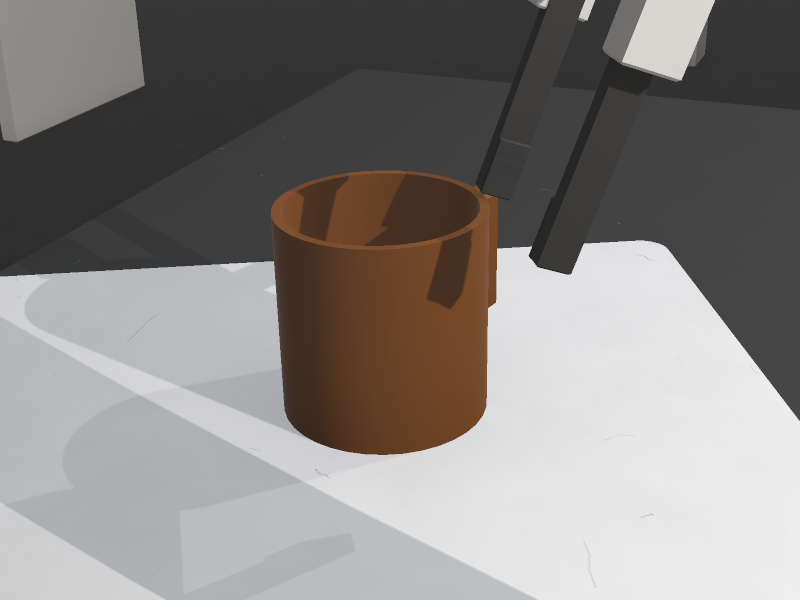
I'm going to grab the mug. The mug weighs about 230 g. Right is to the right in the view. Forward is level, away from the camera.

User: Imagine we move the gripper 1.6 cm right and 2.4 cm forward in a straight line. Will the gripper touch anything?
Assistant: No.
